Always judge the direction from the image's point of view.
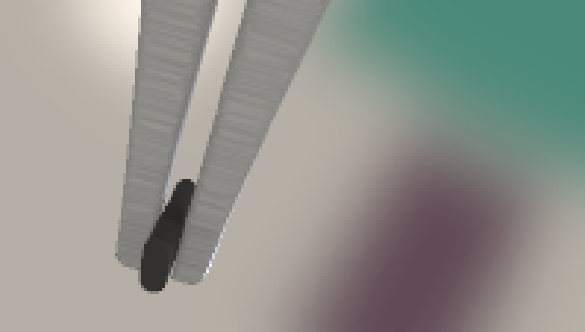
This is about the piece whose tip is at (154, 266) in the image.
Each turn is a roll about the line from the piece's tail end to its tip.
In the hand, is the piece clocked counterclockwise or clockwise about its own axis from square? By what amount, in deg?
Counterclockwise, 7°
